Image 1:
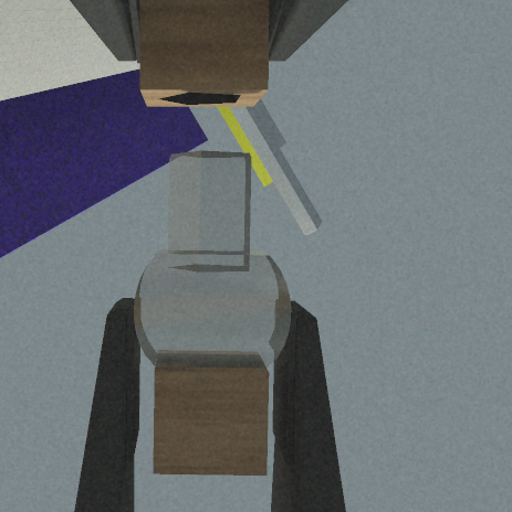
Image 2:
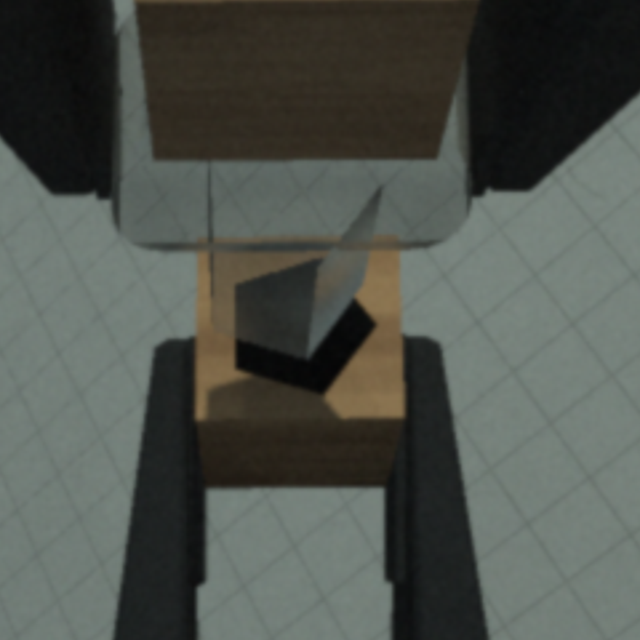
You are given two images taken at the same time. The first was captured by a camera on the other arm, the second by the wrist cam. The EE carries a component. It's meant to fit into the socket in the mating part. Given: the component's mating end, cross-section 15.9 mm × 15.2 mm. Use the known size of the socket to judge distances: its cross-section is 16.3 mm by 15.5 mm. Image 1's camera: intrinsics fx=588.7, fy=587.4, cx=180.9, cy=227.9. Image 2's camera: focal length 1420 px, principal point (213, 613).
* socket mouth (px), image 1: (202, 99)
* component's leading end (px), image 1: (213, 154)
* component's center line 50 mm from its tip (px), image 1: (208, 412)
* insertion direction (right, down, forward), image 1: [0.00, -1.00, -0.07]
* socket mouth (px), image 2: (298, 325)
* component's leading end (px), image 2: (280, 288)
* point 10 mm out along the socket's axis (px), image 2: (301, 283)
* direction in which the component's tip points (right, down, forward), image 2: [0.02, 0.20, 0.98]
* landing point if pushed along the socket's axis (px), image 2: (279, 332)
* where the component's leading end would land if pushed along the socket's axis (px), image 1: (213, 98)

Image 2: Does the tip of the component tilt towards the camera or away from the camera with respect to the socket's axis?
away

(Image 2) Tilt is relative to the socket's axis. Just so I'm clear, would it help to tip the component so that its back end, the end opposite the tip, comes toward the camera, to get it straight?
No

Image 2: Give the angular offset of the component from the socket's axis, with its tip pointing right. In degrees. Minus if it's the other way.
-1

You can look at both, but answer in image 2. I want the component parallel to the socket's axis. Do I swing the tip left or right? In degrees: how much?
right, 1°

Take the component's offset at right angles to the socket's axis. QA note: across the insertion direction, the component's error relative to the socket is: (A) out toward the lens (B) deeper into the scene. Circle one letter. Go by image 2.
A

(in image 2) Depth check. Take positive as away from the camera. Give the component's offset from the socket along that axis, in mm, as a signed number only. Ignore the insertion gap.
-1

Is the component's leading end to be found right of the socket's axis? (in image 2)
no

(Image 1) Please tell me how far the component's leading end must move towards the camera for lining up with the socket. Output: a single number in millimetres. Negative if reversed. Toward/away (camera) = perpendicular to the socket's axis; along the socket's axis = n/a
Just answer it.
-1

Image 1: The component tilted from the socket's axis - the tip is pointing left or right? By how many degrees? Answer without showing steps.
right, 1°

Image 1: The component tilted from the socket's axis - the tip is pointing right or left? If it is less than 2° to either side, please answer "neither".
neither
